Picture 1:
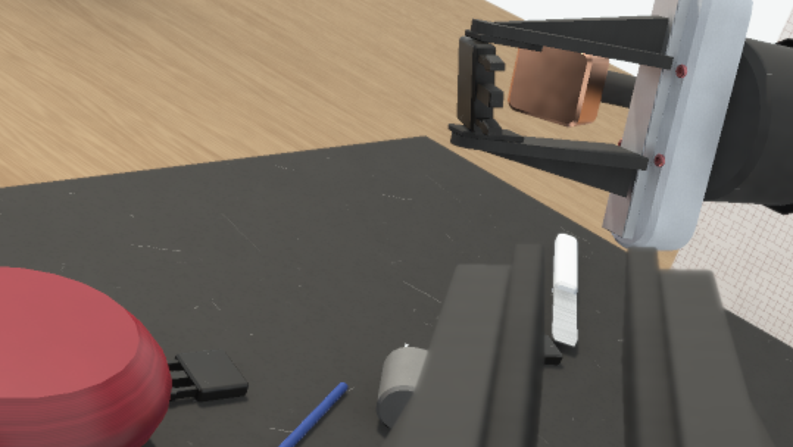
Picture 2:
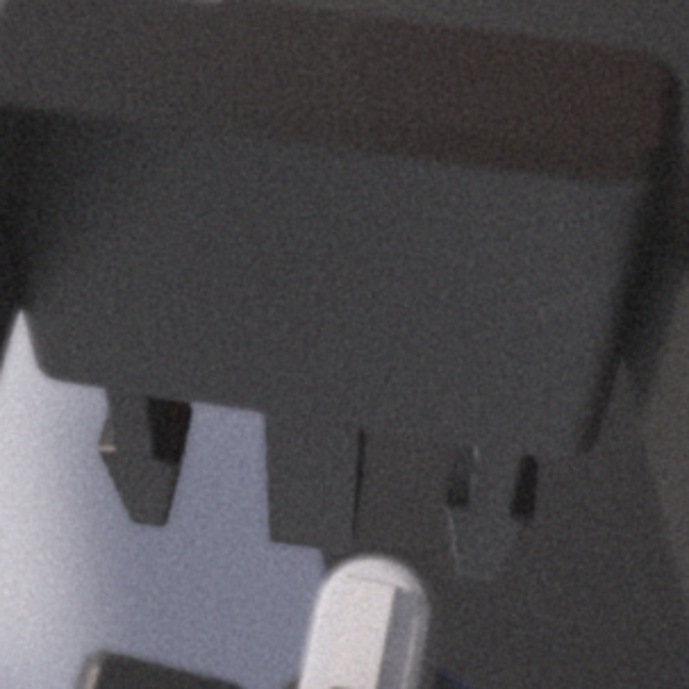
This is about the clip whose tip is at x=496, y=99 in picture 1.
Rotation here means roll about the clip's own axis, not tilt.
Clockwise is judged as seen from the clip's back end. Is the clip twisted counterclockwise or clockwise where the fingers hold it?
Clockwise
